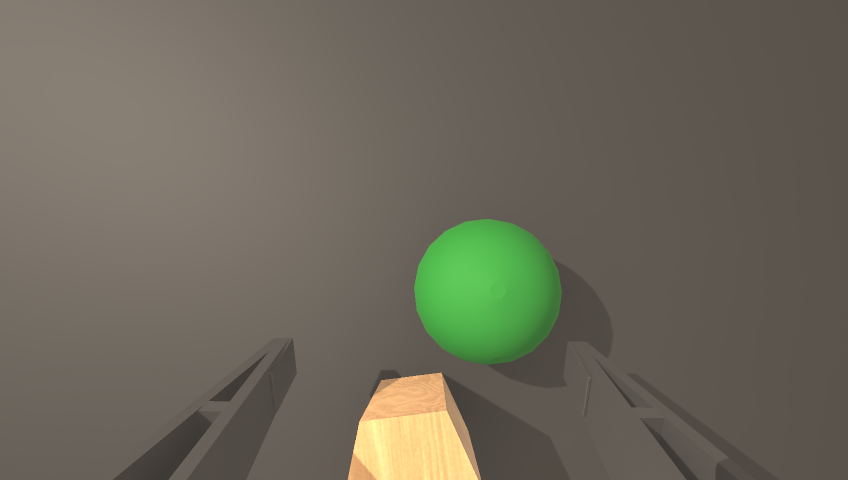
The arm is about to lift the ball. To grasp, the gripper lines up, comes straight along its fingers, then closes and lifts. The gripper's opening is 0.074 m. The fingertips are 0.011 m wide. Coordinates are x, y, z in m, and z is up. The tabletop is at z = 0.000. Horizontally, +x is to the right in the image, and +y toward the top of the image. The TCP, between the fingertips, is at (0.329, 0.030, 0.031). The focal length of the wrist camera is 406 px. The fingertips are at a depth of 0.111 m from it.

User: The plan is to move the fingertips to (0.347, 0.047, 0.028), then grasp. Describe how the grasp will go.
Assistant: It's held firmly, and lifts cleanly.
